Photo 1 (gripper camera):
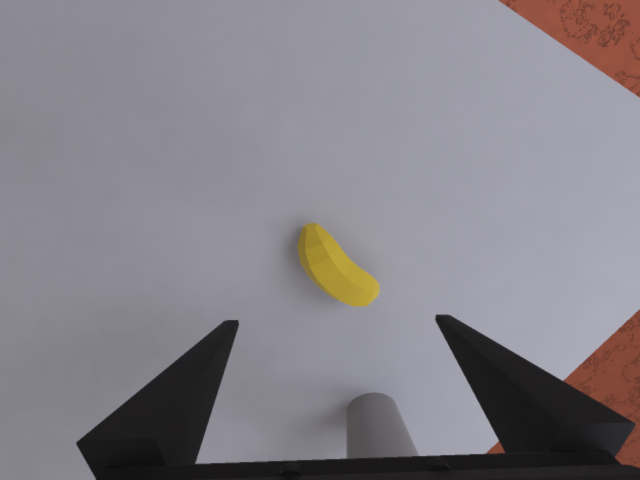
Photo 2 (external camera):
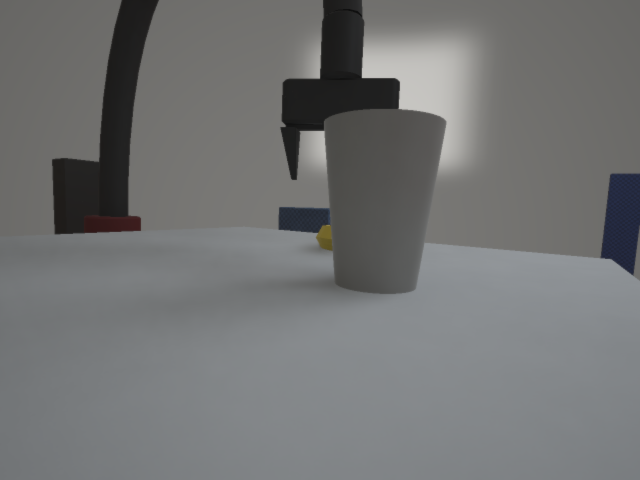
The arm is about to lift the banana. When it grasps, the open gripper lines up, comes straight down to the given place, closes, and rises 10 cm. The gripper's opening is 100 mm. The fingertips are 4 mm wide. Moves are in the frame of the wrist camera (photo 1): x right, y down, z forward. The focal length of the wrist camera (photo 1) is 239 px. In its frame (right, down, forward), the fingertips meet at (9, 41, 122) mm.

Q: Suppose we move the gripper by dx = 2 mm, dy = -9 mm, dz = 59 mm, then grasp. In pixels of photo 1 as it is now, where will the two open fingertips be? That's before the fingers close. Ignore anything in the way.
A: (267, 282) and (400, 279)

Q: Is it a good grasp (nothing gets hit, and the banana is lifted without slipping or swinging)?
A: No.
